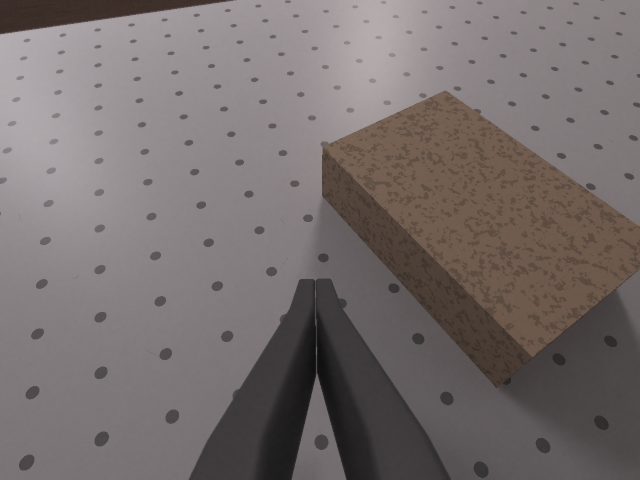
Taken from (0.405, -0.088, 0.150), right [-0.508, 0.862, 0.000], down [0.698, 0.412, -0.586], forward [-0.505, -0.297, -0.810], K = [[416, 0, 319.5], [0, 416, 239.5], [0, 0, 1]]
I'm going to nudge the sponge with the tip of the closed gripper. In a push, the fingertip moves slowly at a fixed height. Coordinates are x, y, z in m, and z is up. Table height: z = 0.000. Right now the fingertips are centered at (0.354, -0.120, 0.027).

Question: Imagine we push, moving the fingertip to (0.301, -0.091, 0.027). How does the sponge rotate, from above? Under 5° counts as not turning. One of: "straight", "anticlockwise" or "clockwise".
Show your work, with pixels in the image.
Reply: The push goes from (315, 311) to (454, 235).
In the image, it goes mostly right.
The center of mass is at (467, 216). Projected to the push's height, it's at (475, 198).
The push's line passes below the center of mass.
Pushing right, below the center of mass, turns it counterclockwise.
Answer: anticlockwise

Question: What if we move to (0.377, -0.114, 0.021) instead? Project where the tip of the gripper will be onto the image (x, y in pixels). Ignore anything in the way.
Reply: (292, 391)

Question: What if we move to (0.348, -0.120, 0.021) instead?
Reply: (323, 305)

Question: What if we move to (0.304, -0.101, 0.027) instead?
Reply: (428, 230)
